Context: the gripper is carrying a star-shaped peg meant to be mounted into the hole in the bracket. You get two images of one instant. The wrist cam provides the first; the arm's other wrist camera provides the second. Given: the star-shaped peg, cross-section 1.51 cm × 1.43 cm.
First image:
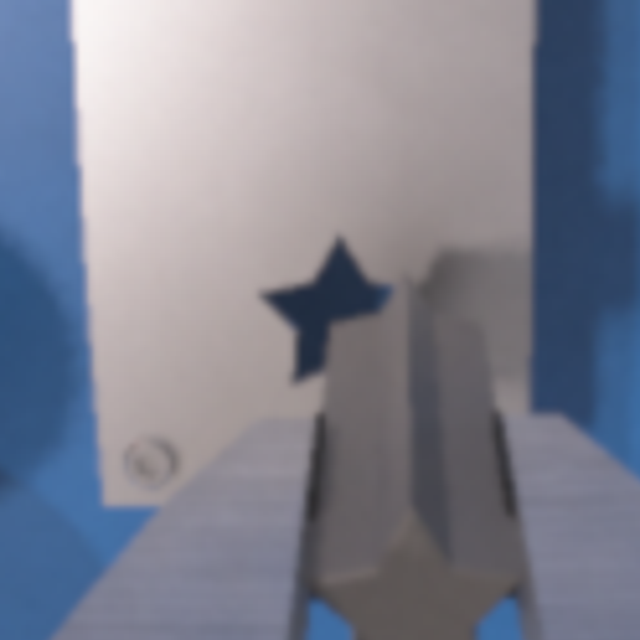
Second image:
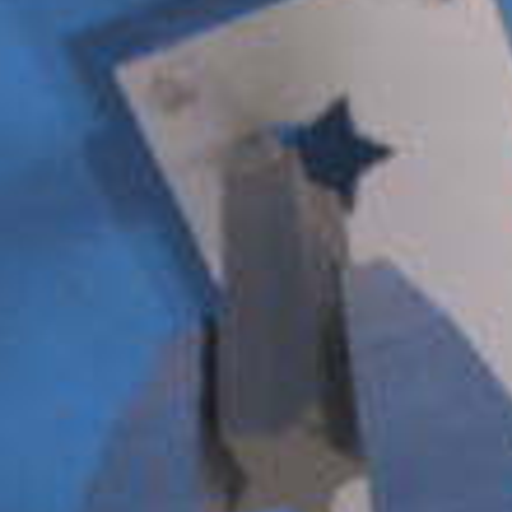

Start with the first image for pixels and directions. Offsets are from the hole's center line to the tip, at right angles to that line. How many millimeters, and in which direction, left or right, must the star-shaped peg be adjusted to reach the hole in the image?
6.8 mm, left

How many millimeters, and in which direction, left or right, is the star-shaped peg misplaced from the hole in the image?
6.8 mm, right

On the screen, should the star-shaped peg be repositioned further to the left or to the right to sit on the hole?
It should be repositioned further to the left.
